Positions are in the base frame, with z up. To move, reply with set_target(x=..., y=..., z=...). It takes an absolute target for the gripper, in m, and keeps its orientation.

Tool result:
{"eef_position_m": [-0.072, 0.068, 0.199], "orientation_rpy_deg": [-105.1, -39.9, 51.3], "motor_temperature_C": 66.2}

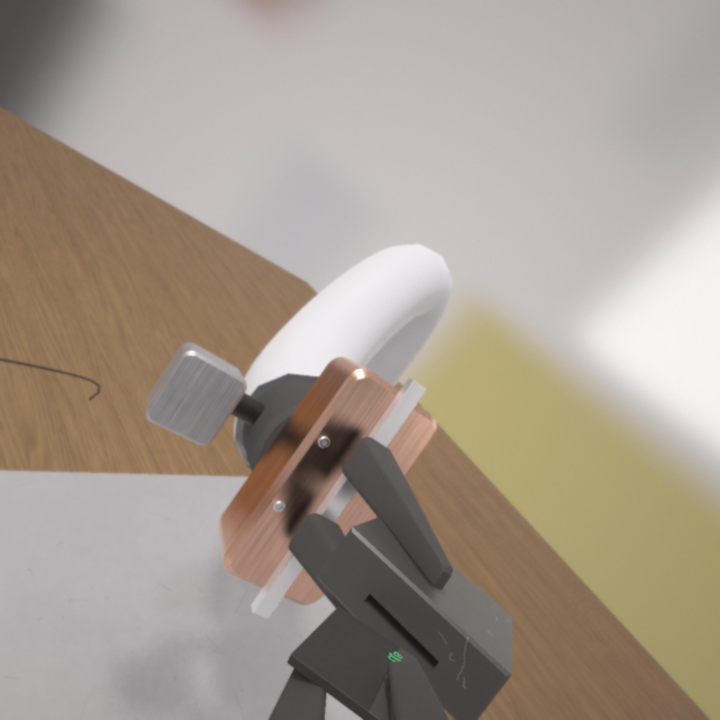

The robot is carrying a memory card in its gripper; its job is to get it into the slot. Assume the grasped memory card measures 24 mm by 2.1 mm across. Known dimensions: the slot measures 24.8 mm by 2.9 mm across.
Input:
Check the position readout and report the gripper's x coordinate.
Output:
-0.072
